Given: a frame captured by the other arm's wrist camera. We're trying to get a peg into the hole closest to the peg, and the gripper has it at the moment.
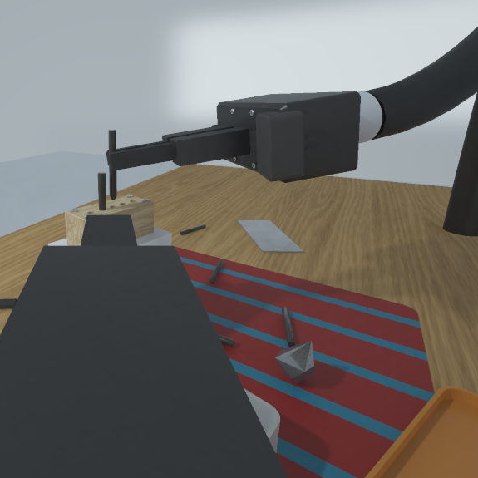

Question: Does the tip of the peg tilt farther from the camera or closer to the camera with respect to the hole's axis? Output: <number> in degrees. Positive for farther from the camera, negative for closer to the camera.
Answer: 0
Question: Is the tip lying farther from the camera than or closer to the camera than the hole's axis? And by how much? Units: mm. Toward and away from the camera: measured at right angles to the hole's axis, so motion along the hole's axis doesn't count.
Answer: Can't tell exactly from this view: somewhere between 3 mm closer and 9 mm farther. I'd look again from closer, or from another side.
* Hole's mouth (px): (113, 206)
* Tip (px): (113, 200)
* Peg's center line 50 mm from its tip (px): (112, 142)
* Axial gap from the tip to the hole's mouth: 6 mm
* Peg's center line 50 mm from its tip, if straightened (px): (112, 142)
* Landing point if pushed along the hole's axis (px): (113, 206)
